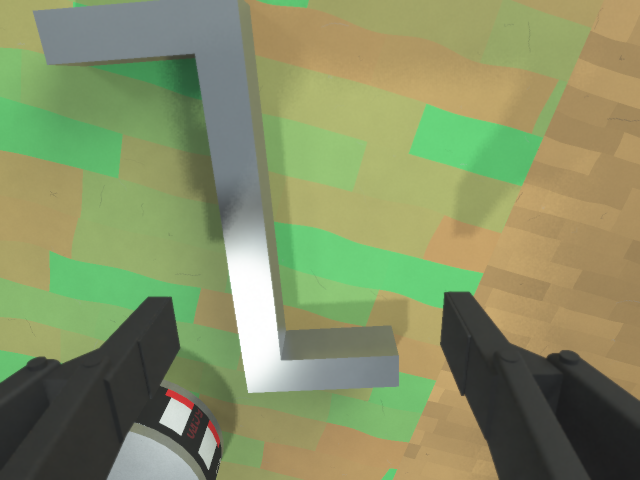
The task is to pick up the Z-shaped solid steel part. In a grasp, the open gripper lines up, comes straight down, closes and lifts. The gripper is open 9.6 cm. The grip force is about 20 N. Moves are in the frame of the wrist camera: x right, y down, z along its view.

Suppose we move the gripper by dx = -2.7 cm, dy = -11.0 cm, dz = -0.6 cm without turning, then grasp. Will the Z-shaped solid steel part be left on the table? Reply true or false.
true

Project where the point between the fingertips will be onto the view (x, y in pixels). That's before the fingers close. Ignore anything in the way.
(229, 5)

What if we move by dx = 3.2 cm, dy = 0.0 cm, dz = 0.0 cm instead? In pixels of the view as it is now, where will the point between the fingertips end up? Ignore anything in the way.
(397, 320)

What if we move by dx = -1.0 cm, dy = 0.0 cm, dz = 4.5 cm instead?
(288, 302)

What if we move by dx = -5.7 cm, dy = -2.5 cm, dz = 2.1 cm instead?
(170, 250)

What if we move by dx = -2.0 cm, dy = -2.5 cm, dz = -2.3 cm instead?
(240, 253)

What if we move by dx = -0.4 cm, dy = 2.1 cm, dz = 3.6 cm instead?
(300, 352)

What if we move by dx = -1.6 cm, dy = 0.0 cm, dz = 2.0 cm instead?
(269, 311)

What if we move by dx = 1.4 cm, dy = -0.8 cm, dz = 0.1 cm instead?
(347, 297)
